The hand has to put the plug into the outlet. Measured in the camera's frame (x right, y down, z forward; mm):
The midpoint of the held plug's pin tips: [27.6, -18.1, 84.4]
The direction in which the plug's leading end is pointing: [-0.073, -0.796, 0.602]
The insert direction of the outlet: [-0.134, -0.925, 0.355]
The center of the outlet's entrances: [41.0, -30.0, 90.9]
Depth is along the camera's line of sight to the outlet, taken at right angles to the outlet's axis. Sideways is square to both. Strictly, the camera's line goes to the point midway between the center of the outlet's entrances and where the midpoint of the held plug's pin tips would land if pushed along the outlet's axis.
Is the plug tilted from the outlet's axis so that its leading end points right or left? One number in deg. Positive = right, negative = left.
-5.0
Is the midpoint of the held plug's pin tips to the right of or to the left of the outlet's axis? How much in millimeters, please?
Left, 12.3 mm
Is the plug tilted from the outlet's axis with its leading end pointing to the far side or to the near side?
Far side
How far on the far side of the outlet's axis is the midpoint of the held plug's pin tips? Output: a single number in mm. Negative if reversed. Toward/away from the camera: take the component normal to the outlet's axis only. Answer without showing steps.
-9.0
